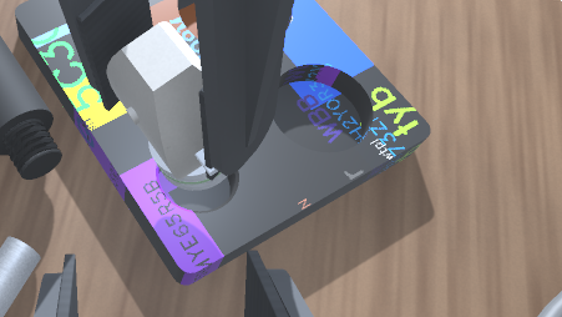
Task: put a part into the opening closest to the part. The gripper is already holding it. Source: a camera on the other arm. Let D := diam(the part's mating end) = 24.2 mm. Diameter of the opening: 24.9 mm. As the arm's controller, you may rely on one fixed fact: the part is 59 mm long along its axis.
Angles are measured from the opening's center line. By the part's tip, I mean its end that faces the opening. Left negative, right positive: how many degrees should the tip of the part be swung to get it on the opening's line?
-15°
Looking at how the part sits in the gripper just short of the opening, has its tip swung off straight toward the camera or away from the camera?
Its tip has swung 9° away from the camera.
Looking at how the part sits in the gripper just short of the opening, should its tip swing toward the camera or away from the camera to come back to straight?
Its tip should swing 9° toward the camera.
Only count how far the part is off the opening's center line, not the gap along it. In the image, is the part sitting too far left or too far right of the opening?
Left
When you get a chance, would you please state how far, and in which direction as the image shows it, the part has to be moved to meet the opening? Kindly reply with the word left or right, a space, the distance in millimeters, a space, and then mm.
right 2 mm
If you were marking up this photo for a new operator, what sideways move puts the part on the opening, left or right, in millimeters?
Right, 2 mm
